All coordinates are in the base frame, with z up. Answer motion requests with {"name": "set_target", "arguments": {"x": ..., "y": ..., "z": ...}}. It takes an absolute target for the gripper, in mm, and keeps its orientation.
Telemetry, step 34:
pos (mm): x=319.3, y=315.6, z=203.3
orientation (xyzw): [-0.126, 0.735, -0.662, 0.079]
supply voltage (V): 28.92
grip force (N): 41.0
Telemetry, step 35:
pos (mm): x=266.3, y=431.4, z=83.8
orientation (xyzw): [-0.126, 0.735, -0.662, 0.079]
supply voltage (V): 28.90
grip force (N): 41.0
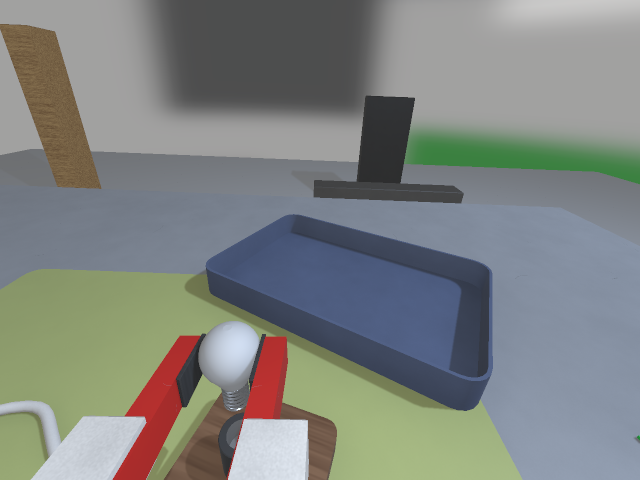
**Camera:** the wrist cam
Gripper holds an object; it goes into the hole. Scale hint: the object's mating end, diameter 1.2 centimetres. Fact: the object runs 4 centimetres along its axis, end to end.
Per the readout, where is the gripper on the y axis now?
431.4 mm
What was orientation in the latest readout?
[-0.126, 0.735, -0.662, 0.079]
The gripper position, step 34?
x=319.3, y=315.6, z=203.3
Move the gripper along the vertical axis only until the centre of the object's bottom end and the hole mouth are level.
{"name": "set_target", "arguments": {"x": 266.3, "y": 431.4, "z": 60.8}}
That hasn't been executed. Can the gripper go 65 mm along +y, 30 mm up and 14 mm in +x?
{"name": "set_target", "arguments": {"x": 280.3, "y": 496.4, "z": 113.8}}
